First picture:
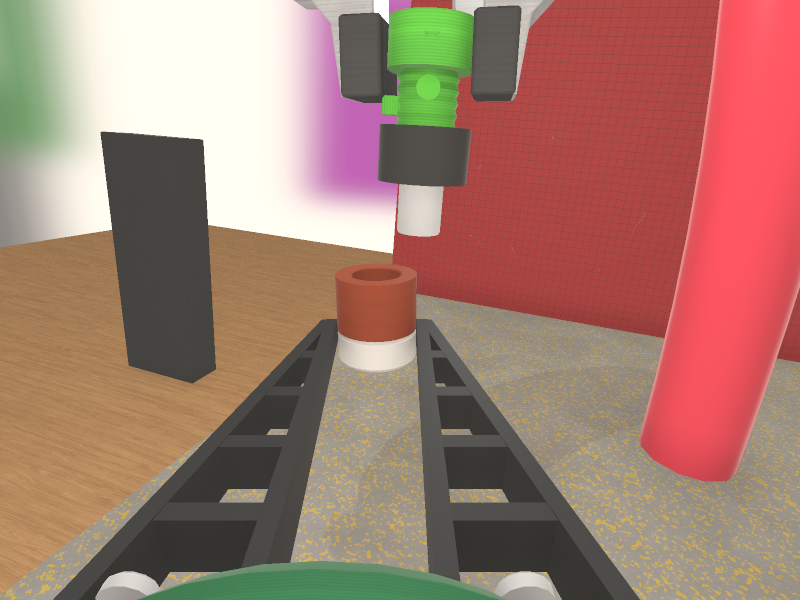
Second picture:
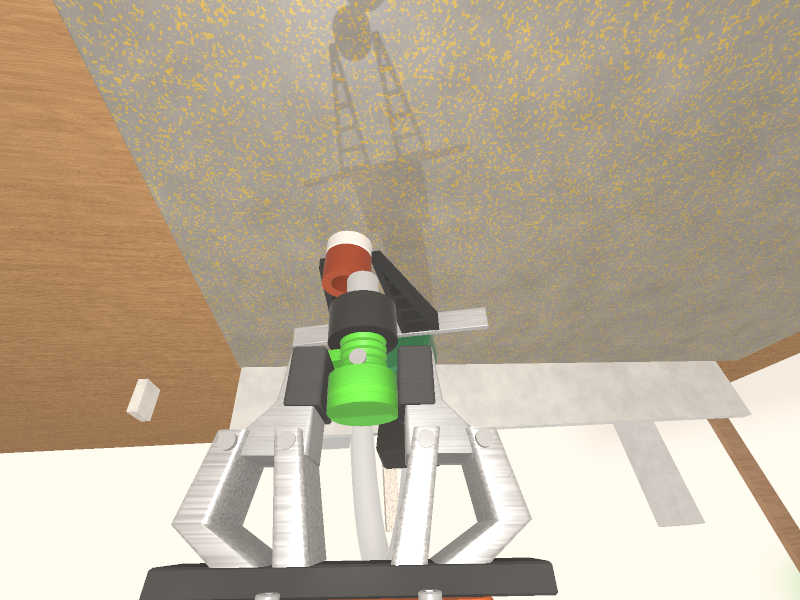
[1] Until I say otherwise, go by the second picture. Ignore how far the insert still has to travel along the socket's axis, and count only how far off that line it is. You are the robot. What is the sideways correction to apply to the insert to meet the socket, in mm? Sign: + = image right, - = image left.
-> -6.6 mm

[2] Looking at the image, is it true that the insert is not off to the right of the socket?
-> No

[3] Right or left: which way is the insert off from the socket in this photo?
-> It's off to the right.

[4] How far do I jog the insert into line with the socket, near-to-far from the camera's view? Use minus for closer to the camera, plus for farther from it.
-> +15.6 mm

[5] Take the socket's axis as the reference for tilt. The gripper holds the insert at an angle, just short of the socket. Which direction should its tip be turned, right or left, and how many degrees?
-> Right, 3 degrees

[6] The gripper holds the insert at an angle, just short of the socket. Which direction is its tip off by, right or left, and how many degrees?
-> Left, 3 degrees
